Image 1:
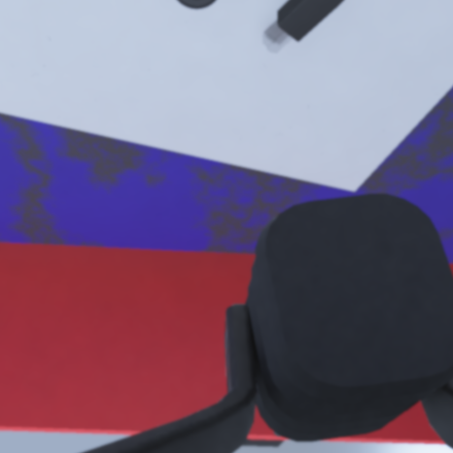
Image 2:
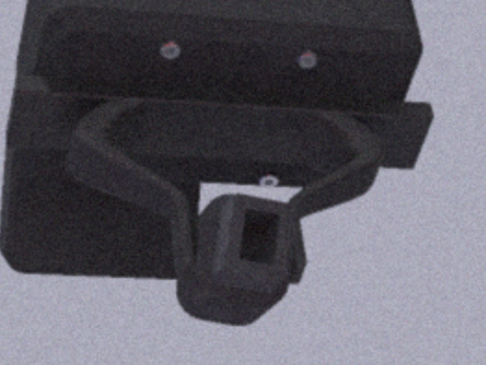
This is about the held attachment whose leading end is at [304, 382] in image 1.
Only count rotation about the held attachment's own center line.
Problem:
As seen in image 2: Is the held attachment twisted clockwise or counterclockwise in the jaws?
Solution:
Clockwise

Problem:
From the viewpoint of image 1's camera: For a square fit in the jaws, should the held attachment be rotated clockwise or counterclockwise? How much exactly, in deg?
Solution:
8° clockwise

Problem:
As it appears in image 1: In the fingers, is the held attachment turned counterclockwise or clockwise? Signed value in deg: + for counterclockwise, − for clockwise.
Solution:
8

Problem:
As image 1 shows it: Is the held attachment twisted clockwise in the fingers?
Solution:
No
